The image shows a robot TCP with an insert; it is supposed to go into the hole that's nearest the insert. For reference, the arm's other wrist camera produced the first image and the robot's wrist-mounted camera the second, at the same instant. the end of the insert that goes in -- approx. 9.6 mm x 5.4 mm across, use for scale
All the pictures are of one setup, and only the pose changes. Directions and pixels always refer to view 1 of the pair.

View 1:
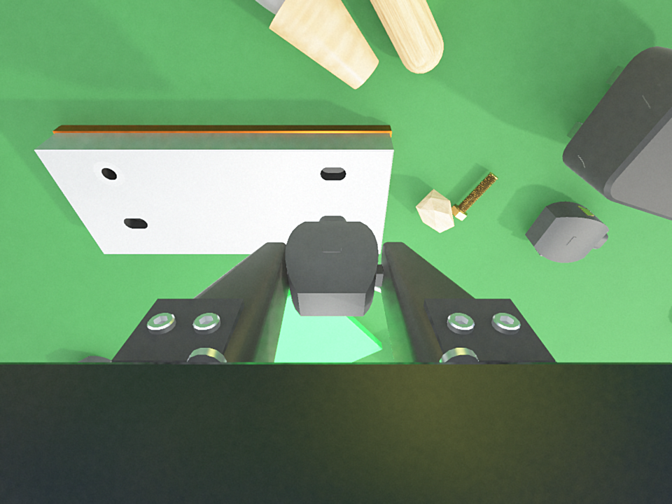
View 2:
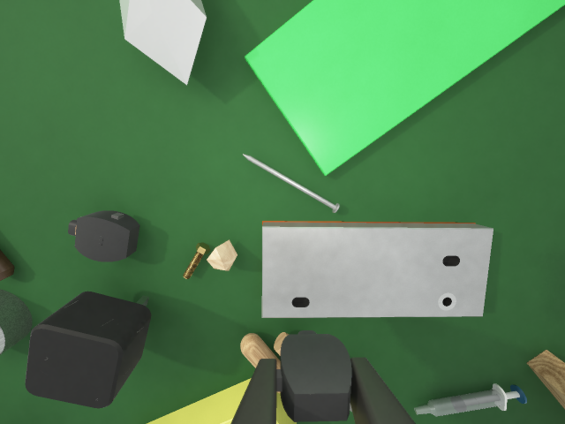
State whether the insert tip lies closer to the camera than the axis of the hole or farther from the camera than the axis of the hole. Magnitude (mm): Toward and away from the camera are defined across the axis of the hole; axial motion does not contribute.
0 mm
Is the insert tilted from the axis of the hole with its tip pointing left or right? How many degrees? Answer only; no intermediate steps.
0 deg
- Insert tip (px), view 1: [332, 221]

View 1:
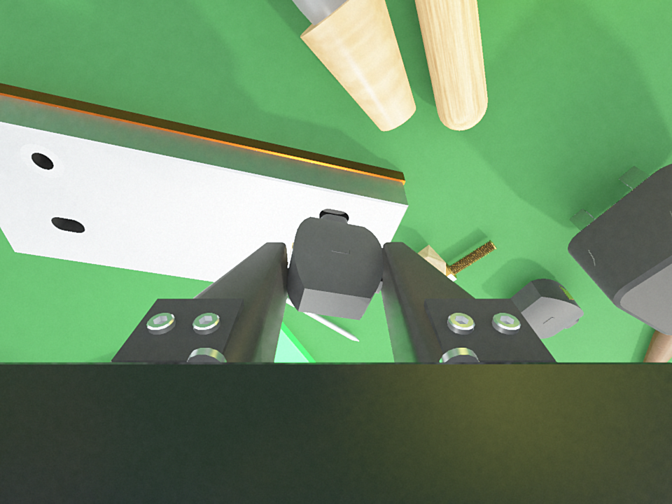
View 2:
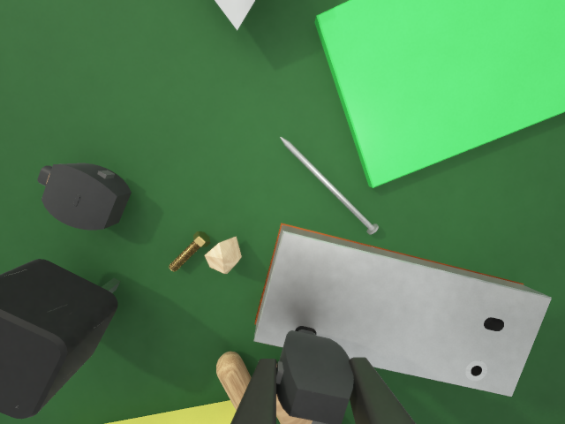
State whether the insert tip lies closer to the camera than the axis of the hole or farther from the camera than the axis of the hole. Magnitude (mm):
0 mm
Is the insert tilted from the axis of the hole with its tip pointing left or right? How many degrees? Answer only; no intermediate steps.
0 deg
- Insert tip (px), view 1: [334, 221]

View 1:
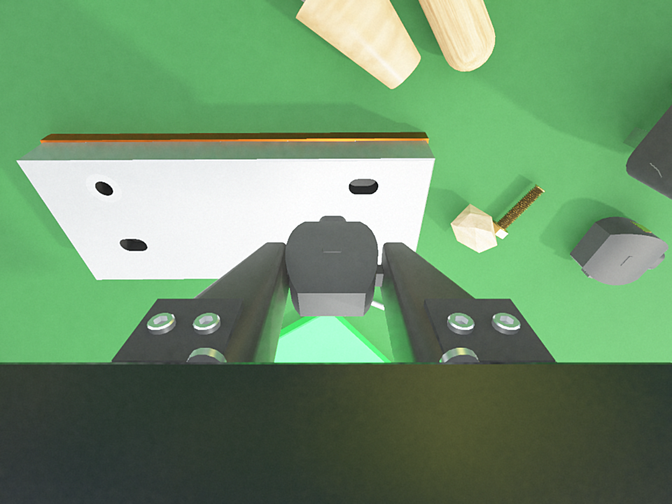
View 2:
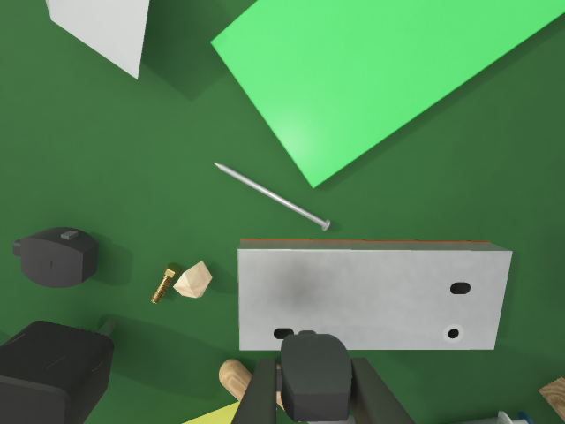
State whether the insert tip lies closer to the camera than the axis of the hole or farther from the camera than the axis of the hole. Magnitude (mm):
6 mm farther
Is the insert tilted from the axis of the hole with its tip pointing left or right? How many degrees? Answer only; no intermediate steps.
1 deg right
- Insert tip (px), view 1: [332, 221]

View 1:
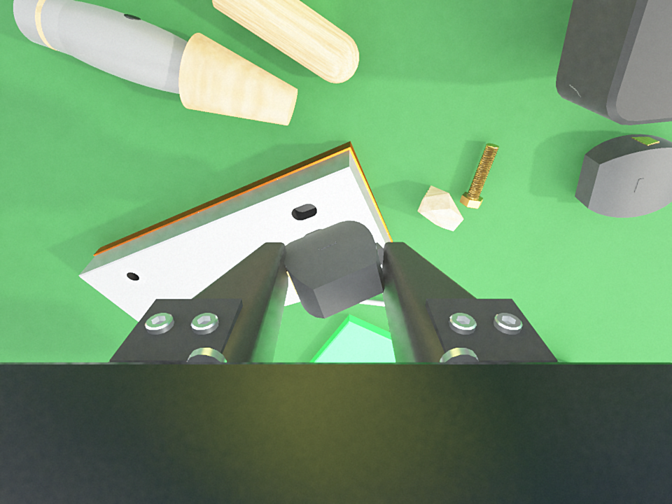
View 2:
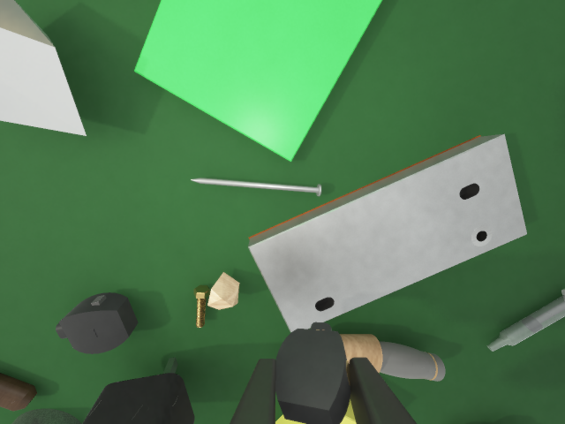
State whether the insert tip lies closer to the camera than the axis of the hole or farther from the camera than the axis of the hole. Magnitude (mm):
2 mm closer
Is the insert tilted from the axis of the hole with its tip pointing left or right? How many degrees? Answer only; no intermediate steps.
17 deg left
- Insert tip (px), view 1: [314, 237]
